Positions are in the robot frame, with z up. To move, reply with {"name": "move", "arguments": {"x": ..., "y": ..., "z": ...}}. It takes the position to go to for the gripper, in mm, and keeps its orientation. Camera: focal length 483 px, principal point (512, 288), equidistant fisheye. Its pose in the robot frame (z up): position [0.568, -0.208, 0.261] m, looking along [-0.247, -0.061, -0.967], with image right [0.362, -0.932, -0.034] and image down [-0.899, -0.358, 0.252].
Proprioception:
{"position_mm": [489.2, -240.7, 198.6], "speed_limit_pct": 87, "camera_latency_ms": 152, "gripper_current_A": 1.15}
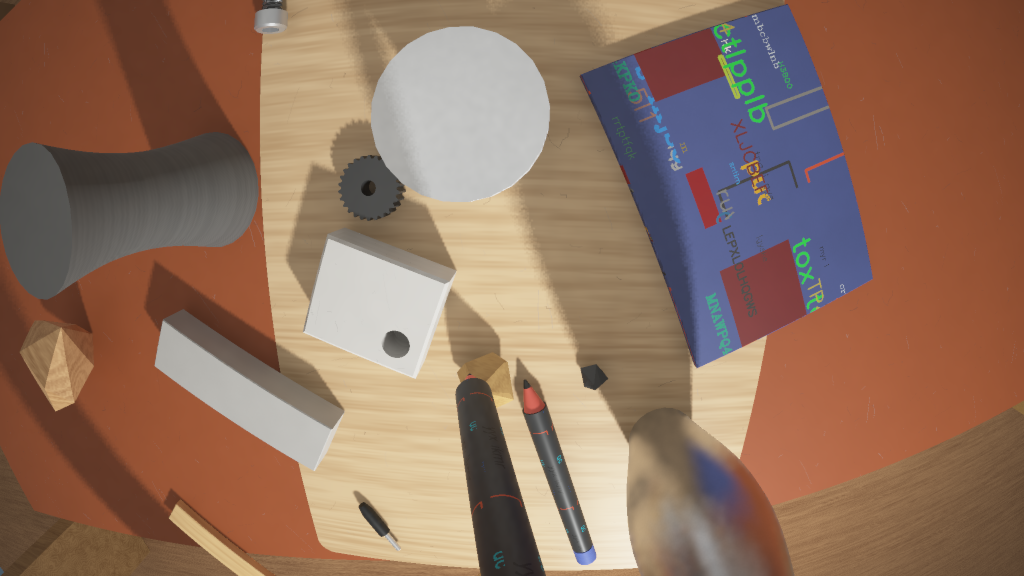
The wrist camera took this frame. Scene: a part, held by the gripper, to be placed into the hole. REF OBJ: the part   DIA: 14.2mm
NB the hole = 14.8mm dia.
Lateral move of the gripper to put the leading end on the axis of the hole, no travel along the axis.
{"name": "move", "arguments": {"x": 473.3, "y": -202.2, "z": 198.6}}
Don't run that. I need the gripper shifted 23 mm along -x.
{"name": "move", "arguments": {"x": 466.2, "y": -240.7, "z": 198.6}}
